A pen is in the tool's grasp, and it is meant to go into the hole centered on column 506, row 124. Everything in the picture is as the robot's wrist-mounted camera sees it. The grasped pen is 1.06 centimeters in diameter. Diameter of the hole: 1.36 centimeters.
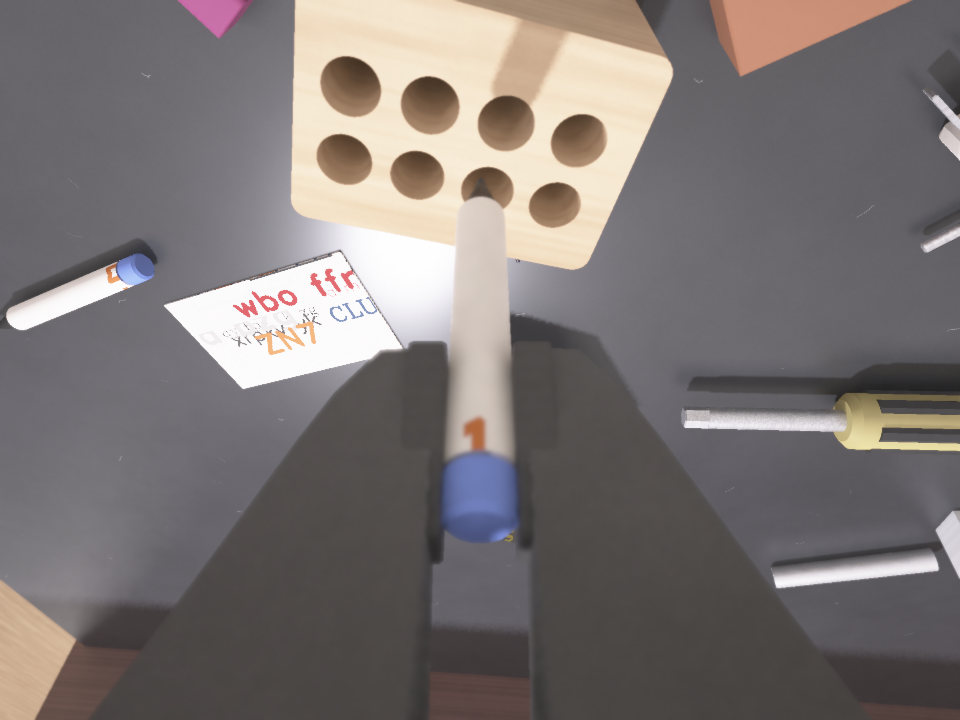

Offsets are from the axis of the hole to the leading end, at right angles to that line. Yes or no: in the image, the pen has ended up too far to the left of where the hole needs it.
Yes
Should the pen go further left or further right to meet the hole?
right
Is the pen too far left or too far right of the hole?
left
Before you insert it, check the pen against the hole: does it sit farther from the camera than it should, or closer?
Farther
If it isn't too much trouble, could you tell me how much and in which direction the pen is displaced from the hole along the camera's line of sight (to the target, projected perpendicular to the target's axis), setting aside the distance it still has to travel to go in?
9 mm away from the camera
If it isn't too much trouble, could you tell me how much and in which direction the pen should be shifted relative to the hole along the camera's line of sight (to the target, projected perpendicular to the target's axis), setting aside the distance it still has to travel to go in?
9 mm toward the camera
